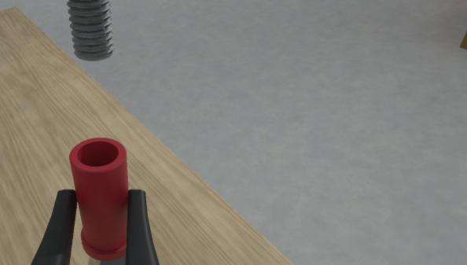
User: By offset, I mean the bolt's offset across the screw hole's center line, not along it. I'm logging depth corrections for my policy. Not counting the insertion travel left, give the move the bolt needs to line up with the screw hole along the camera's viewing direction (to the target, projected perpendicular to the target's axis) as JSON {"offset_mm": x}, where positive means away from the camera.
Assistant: {"offset_mm": -12.6}

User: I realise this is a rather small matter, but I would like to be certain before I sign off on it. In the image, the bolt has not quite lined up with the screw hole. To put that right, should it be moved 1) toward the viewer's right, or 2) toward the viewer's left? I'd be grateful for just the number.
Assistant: 2

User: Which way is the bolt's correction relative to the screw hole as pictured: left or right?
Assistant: Left

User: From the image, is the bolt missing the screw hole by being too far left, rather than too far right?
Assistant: No
